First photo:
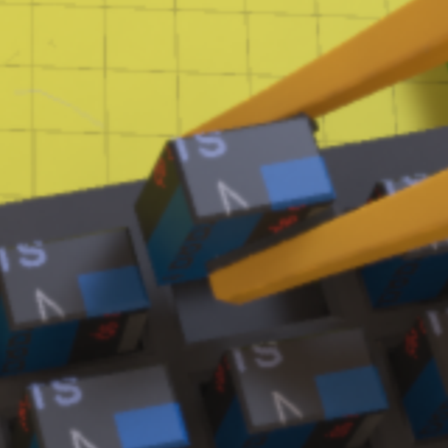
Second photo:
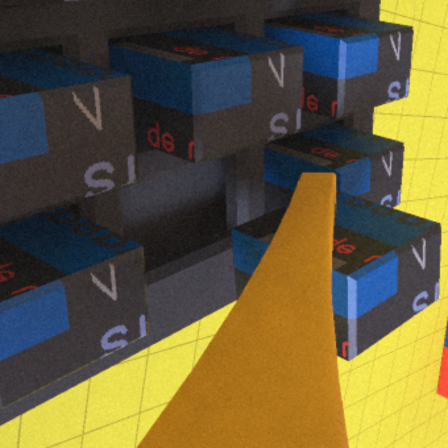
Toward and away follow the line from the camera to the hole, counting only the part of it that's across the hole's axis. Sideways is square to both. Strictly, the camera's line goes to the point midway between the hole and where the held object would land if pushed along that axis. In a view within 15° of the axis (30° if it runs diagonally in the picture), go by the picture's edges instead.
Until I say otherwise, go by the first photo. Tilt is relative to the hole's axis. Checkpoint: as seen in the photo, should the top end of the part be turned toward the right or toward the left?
left
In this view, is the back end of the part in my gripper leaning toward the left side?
No
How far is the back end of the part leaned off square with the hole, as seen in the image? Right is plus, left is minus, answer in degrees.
4°
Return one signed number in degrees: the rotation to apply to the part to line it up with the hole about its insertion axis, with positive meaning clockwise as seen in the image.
2
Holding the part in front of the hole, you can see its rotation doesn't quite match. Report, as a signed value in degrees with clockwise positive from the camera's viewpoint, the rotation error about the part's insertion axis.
-2 degrees
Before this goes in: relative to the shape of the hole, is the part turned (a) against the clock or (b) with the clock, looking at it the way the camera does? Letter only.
a
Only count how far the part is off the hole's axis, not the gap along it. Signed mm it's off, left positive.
9.1 mm
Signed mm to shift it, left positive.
-9.1 mm
